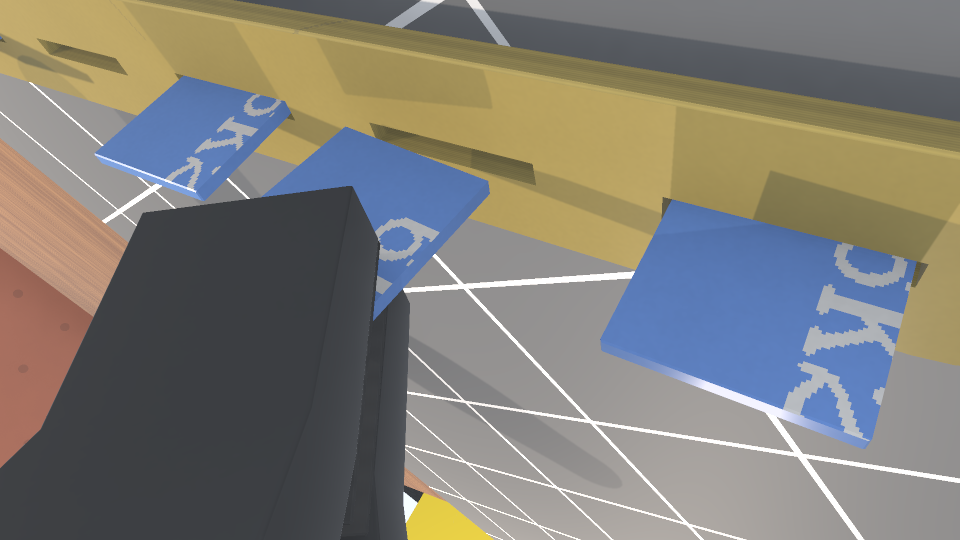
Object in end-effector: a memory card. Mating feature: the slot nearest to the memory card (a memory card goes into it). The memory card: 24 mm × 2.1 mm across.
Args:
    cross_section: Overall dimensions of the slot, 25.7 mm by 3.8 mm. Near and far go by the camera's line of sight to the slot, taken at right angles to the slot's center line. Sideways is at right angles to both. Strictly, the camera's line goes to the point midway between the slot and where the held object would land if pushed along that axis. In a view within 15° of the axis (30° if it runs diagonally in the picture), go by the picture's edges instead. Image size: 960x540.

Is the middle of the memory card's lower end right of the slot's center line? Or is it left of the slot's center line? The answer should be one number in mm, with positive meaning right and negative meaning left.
-3
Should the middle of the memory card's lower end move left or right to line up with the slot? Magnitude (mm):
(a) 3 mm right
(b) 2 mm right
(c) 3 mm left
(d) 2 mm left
a
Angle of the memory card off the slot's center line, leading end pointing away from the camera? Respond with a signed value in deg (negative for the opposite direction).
0.8
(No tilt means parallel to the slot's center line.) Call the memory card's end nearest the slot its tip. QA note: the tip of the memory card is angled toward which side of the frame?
Right
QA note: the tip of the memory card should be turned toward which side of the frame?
Left
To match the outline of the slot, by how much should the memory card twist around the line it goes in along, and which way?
Anticlockwise, 2.2°.
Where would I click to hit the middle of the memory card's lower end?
(414, 157)
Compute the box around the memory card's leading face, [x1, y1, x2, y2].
[346, 125, 490, 192]
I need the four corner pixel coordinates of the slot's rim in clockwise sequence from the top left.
(369, 122), (532, 163), (536, 185), (377, 142)
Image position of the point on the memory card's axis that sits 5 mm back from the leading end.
(390, 180)
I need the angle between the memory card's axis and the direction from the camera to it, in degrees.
58.0°
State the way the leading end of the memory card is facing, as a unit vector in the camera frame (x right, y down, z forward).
[0.57, -0.67, 0.48]
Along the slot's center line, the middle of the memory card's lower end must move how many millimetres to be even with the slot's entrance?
3 mm
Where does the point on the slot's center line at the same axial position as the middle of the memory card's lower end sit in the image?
(435, 169)
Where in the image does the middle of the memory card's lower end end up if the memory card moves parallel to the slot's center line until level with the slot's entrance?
(428, 140)
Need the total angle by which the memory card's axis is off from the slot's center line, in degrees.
6.4°
